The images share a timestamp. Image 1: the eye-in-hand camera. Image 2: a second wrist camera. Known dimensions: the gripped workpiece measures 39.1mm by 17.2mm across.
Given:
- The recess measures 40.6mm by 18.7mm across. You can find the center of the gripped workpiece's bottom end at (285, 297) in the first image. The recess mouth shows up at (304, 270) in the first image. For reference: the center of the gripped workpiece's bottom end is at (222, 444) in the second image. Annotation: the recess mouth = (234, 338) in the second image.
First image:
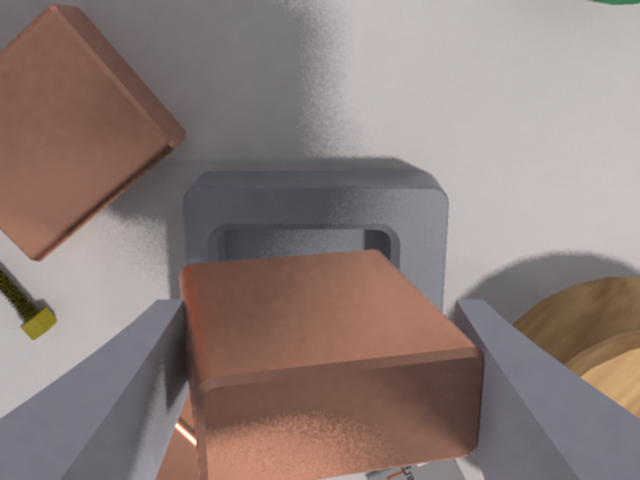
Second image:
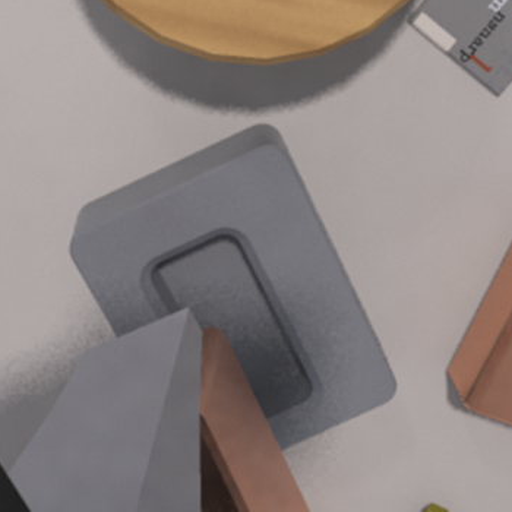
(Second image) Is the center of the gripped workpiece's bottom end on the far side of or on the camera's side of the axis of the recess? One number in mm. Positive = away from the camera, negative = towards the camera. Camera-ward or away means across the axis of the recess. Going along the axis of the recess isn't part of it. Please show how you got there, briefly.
The second image: leading end at (222, 444), recess at (234, 338)
The first image: leading end at (285, 297), recess at (304, 270)
Let g be the gap along the axis, d the offset away from the second image's camera, and s the offset to the right in the second image
s ≈ -4.0 mm
In the second image it looks 17.2 mm out along the axis: 0.45 g + 0.89 d + 0.02 s = 17.2
In the first image it looks -3.2 mm across the axis (right is positive): -0.96 d - 0.27 s = -3.2
Solving: g = 29.6 mm, d = 4.5 mm
=> 4.5
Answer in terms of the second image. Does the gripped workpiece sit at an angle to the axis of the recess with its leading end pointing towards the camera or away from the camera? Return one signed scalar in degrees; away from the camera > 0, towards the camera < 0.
13
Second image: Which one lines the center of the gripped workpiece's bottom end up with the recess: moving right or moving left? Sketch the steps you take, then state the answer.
Leading end at (222, 444), recess at (234, 338)
Gap along the axis ≈ 29.3 mm
Pushed straight in, it lands at (216, 361)
Its miss has a component of 20.7 px left
Scale that way ≈ 5.12 px/mm
Offset = 20.7 / 5.12 = 4.0 mm
=> right
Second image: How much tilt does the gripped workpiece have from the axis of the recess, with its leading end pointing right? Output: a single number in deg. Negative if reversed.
5
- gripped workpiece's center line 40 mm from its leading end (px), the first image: (340, 405)
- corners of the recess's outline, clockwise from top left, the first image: (215, 232), (392, 232), (389, 307), (218, 307)
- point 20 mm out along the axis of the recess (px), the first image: (301, 304)
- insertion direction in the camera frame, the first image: [0.01, -0.30, 0.95]
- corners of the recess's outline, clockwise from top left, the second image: (144, 273), (233, 231), (319, 400), (235, 439)
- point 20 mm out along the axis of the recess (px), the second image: (240, 390)
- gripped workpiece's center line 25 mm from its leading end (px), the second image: (212, 506)
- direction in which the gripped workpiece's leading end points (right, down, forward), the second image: [0.01, -0.08, 1.00]
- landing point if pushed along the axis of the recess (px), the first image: (291, 248)
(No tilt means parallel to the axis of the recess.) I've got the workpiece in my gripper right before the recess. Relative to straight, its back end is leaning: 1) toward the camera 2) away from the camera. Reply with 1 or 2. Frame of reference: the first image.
1
